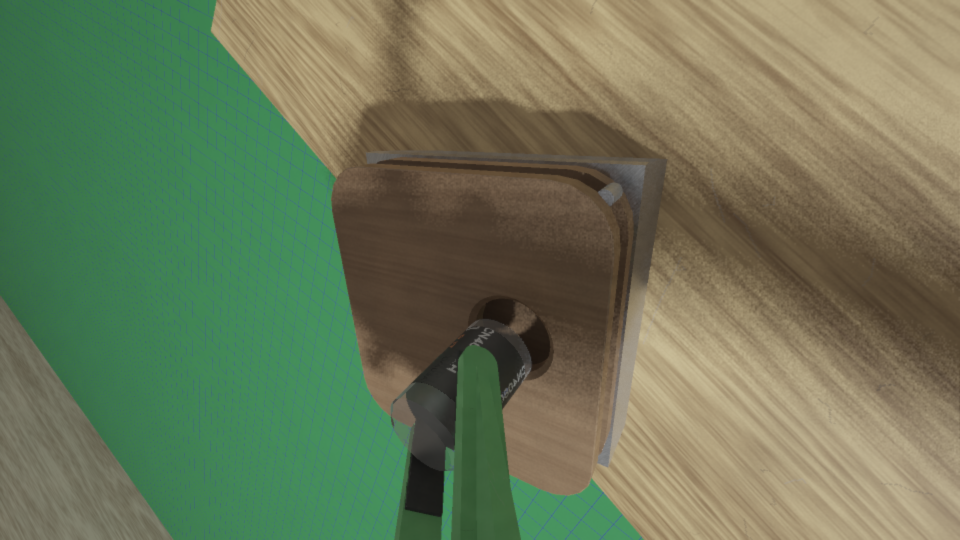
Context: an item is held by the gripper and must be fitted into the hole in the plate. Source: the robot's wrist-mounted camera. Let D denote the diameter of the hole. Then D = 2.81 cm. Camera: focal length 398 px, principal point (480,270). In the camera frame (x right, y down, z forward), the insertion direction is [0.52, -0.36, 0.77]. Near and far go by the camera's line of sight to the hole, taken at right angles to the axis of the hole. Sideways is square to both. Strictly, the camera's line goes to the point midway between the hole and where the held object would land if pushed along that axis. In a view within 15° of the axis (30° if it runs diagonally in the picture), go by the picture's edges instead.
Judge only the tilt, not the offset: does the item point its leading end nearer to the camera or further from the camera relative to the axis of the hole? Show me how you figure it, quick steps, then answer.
Leading end at (501,346)
30 mm back along its center line: (446,409)
If it were straight, that would be at (450,402)
The difference has a component of 8.5 px further from the camera
At about 2.13 px/mm, that's 8.5 / 2.13 = 4.0 mm
Its back end leans asin(4.0 / 30) = 8° that way, so its leading end points nearer to the camera
Answer: Nearer
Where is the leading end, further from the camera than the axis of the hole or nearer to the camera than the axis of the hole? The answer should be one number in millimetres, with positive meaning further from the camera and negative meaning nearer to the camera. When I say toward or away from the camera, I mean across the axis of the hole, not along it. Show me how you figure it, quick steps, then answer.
Leading end at (501,346), hole at (508,339)
Gap along the axis ≈ 1.5 mm
Pushed straight in, it lands at (503,344)
Its miss has a component of 7.0 px further from the camera
Scale that way ≈ 2.17 px/mm
Offset = 7.0 / 2.17 = 3.2 mm
Answer: +3.2
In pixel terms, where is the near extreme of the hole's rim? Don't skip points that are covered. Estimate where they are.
(530,315)
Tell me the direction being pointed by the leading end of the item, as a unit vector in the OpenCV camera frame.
[0.56, -0.46, 0.69]
